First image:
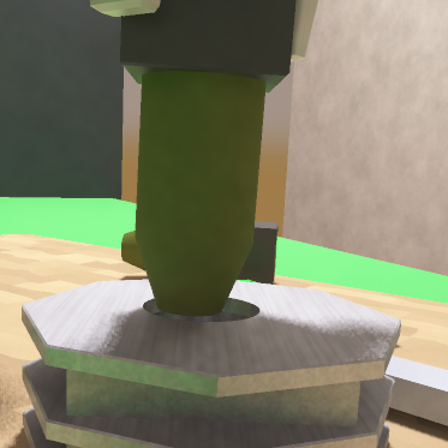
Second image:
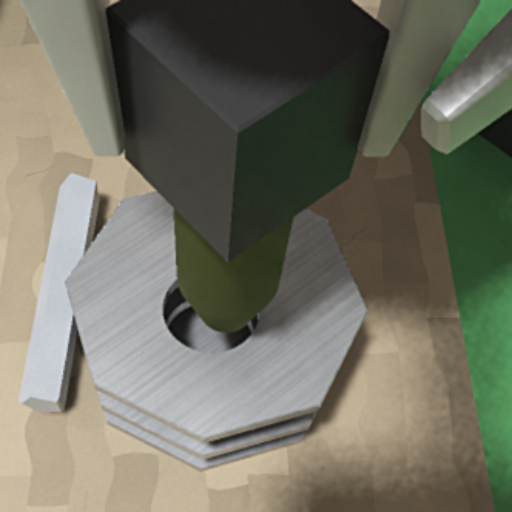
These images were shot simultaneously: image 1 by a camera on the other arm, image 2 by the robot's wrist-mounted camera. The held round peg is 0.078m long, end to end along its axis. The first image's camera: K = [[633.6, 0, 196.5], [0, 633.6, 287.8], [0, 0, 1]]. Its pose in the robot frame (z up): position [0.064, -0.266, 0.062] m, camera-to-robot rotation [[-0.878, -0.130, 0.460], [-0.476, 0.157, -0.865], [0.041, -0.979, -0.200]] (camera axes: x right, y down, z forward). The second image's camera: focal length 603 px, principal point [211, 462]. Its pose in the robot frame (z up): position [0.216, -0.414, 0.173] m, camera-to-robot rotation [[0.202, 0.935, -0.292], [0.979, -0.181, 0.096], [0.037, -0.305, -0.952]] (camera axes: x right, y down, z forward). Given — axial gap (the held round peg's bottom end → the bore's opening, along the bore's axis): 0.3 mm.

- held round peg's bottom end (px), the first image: [189, 308]
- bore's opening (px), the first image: [201, 307]
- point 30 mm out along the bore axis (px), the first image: [207, 172]
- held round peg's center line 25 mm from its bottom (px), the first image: [196, 195]
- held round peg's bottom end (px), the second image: [225, 309]
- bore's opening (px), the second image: [211, 309]
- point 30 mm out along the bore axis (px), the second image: [216, 236]
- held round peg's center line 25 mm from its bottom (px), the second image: [230, 249]
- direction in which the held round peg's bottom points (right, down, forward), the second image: [-0.02, 0.32, 0.95]
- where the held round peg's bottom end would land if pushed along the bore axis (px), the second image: [225, 310]
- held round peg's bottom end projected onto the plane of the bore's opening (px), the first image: [189, 309]
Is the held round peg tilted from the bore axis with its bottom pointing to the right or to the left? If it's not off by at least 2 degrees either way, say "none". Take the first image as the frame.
none
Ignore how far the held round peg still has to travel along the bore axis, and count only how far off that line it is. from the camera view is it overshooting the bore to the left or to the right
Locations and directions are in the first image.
to the left
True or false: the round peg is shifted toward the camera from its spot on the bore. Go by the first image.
True
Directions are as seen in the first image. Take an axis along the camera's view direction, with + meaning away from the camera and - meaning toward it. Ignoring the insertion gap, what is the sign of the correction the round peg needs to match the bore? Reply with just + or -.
+
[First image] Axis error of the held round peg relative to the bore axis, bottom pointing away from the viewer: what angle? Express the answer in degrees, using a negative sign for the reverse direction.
0
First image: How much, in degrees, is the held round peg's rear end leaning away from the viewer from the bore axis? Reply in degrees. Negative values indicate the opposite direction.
0
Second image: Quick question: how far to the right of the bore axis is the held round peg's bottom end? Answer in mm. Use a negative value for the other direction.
4
